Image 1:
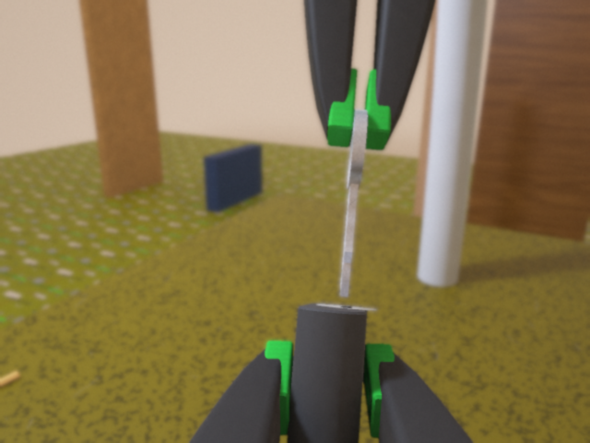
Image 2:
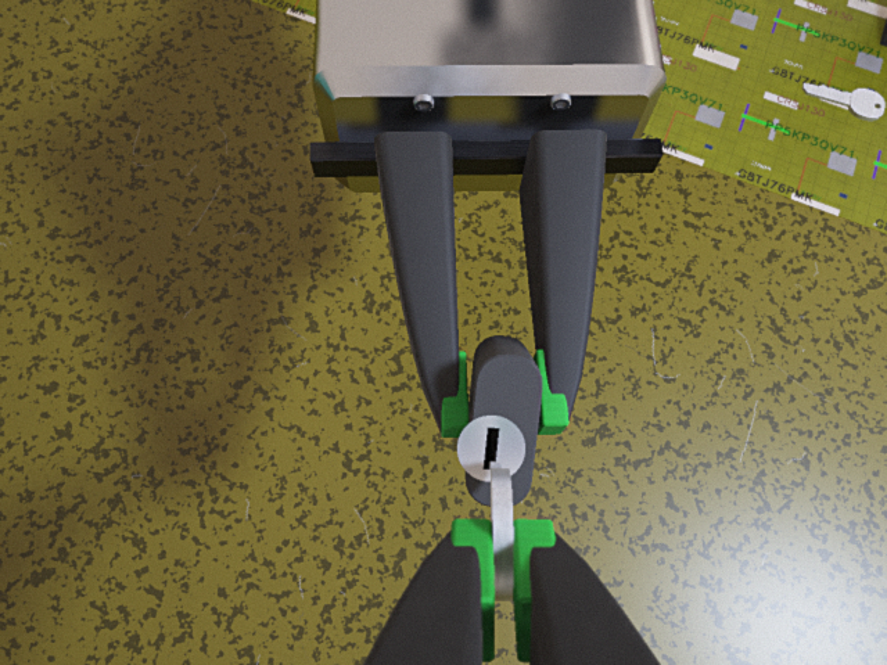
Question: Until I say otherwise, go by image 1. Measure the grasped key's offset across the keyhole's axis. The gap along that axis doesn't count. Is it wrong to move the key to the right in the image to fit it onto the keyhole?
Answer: No

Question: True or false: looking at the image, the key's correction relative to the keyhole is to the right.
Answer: True

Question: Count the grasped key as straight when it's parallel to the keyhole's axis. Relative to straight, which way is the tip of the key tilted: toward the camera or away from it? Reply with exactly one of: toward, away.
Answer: away

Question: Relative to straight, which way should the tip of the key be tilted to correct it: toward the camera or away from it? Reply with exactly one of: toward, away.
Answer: toward

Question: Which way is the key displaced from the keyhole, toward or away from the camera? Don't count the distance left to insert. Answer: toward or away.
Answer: away
